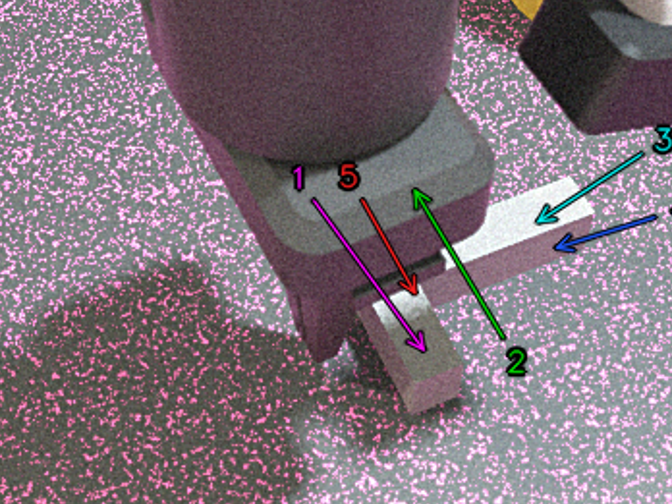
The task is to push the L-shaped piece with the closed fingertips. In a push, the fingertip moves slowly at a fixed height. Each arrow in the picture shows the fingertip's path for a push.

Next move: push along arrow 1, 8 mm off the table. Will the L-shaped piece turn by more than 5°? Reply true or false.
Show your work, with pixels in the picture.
The push goes from (313, 200) to (423, 349).
In the picture, it goes mostly down.
The center of mass is at (455, 279). Projected to the push's height, it's at (454, 283).
The push's line passes left of the center of mass.
Pushing down, left of the center of mass, turns it counterclockwise.
Answer: true
